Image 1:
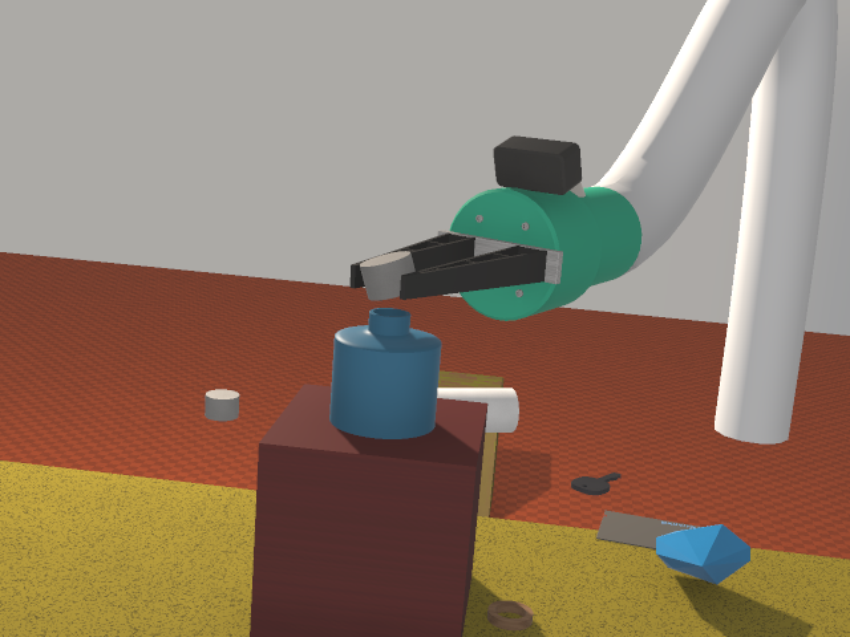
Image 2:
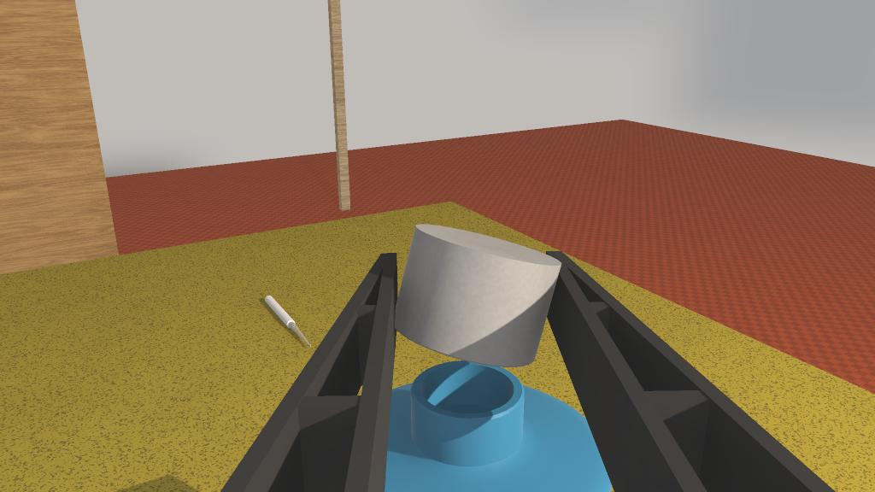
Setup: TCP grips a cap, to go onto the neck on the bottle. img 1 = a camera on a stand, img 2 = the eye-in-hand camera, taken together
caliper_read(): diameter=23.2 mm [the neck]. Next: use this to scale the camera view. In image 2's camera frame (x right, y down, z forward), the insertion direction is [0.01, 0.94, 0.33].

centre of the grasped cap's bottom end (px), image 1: (393, 292)
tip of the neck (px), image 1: (390, 312)
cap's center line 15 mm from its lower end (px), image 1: (387, 266)
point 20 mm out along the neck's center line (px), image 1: (392, 277)
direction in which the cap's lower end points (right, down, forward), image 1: [0.24, 0.94, 0.23]
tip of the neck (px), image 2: (467, 387)
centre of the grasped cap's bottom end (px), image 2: (463, 339)
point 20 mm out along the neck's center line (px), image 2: (468, 297)
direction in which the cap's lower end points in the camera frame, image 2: [-0.24, 0.96, 0.13]
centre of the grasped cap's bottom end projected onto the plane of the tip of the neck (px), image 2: (462, 389)
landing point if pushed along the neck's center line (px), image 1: (392, 312)
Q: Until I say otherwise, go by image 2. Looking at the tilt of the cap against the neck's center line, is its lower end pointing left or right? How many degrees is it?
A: left, 14 deg
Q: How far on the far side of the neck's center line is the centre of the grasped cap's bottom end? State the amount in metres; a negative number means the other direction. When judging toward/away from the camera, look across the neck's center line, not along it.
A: -0.0008
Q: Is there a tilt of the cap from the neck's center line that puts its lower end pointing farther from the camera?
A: no
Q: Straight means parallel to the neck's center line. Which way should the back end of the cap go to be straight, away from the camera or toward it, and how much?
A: Toward the camera, 12 degrees.
